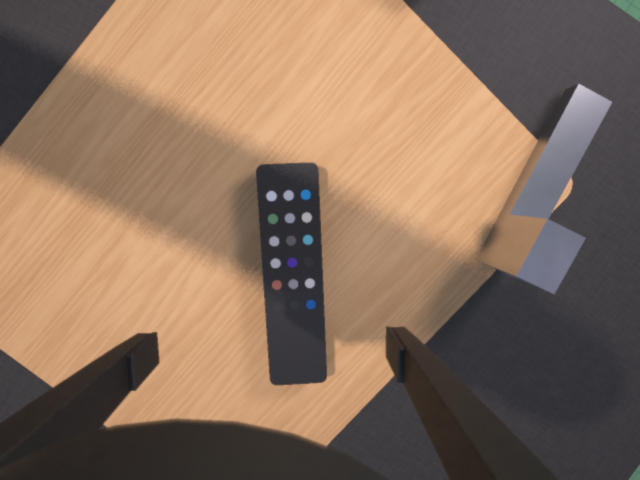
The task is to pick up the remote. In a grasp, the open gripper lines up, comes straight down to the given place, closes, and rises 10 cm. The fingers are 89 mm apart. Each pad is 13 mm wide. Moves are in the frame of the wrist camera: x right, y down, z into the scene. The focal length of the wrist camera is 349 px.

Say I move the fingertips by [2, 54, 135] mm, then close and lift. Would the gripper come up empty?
No

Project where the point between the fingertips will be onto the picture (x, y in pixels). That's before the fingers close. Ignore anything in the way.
[298, 362]
